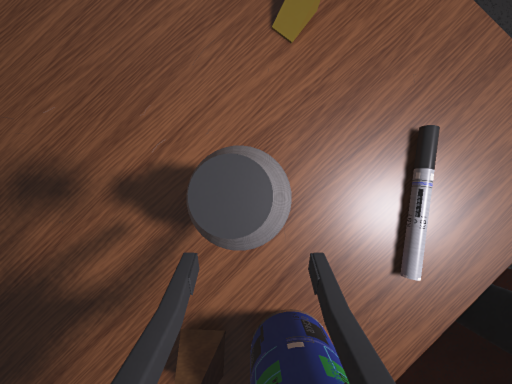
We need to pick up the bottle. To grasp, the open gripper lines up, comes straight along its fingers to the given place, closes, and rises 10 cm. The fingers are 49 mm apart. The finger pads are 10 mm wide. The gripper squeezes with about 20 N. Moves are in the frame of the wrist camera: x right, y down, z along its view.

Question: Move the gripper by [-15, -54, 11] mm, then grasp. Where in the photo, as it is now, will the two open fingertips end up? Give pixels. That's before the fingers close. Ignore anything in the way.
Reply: [172, 144] and [273, 144]

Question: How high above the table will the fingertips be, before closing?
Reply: 118 mm

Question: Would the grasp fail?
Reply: No
